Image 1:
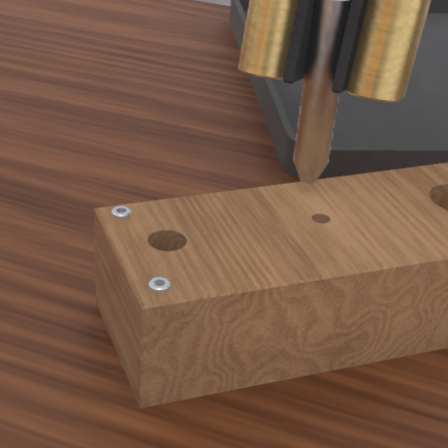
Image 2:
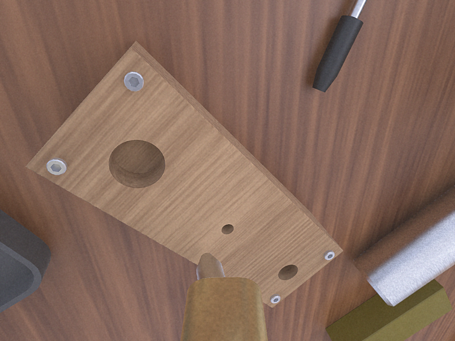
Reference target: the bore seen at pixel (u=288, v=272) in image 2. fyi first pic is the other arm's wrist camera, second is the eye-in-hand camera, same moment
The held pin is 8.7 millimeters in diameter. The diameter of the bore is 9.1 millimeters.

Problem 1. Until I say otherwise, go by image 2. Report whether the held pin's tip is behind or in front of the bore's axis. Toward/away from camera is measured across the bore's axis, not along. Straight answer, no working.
in front
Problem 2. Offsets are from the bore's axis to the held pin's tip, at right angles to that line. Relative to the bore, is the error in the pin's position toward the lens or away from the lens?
Toward the lens
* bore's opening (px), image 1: [167, 240]
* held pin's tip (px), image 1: [307, 180]
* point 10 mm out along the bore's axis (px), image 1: [168, 202]
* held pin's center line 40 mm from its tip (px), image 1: [332, 12]
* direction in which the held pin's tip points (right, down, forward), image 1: [-0.02, 0.75, 0.66]
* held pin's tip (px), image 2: [206, 256]
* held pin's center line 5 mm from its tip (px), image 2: [209, 268]
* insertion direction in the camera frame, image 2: [-0.24, -0.45, 0.86]
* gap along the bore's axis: 4.5 mm
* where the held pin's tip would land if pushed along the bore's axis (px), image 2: [204, 247]
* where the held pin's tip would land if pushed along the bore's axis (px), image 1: [305, 196]
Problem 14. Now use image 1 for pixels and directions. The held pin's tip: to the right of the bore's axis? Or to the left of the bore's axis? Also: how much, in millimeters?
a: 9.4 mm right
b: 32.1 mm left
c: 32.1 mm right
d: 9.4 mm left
c
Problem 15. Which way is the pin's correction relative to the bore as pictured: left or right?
Left
